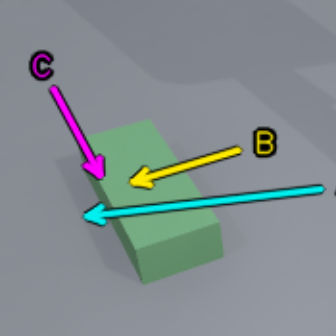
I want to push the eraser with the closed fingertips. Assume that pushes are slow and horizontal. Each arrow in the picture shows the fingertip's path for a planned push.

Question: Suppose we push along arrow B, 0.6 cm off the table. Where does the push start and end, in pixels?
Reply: From (238, 150) to (133, 181)

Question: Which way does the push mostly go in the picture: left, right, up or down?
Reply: left

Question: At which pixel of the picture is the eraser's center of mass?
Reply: (146, 195)

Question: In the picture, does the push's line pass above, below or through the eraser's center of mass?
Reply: Above it

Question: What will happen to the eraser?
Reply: It slides, and turns counterclockwise by about 25° (seen from above).
